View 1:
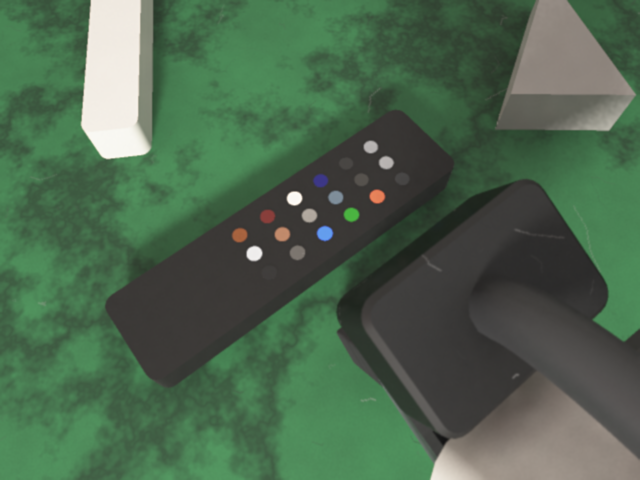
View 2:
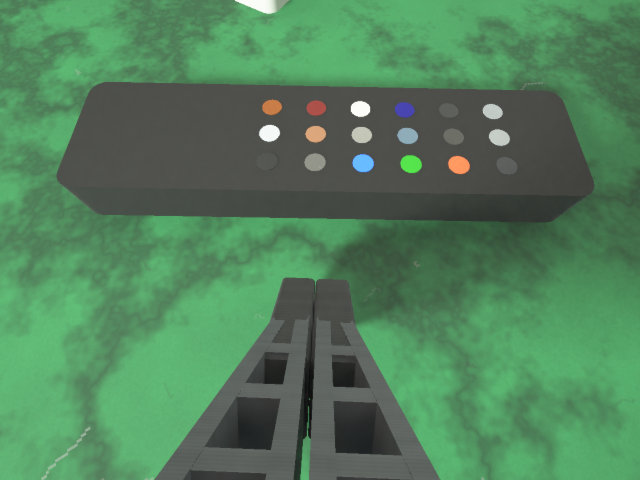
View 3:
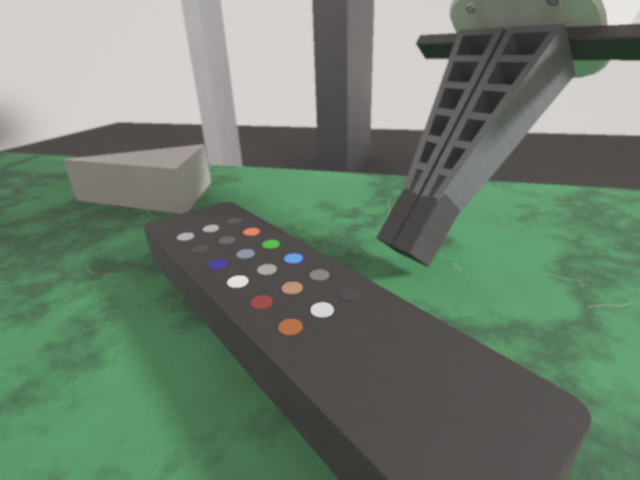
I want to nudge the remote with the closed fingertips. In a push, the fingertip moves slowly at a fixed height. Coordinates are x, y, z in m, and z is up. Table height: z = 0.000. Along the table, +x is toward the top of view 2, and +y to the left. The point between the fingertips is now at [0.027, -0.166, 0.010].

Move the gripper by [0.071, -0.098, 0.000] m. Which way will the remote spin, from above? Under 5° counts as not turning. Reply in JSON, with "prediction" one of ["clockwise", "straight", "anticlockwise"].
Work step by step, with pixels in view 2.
The push goes from [314, 308] to [566, 127].
In view 2, it goes mostly right.
The center of mass is at [326, 151].
The push's line passes below the center of mass.
Pushing right, below the center of mass, turns it counterclockwise.
Answer: {"prediction": "anticlockwise"}
